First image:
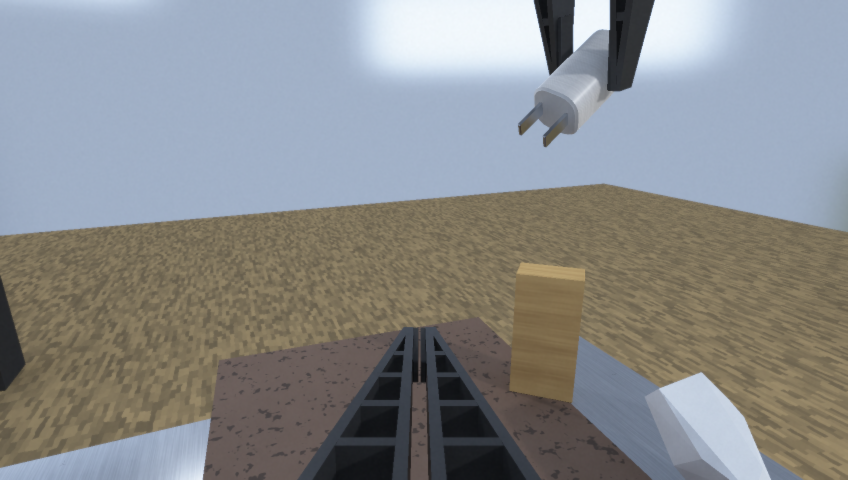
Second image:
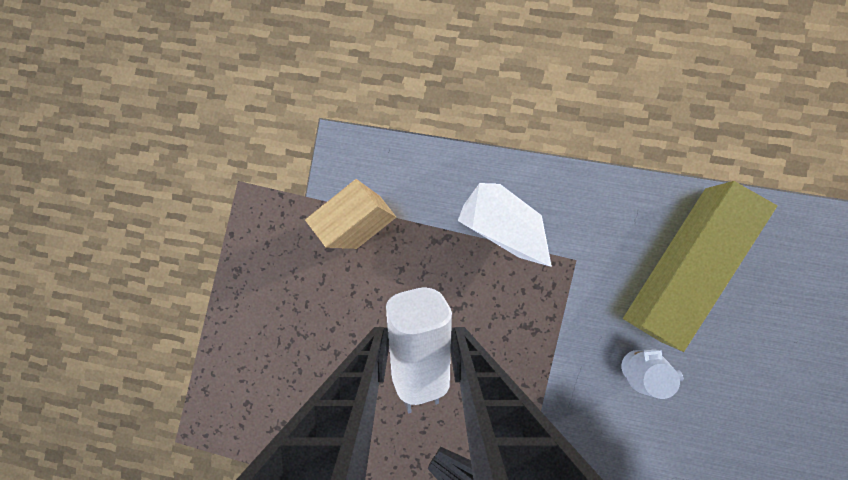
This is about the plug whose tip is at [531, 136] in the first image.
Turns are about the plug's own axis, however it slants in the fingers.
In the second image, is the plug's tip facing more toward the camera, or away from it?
Away

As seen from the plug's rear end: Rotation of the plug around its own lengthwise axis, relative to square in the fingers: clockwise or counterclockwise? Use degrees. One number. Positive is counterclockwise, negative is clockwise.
20
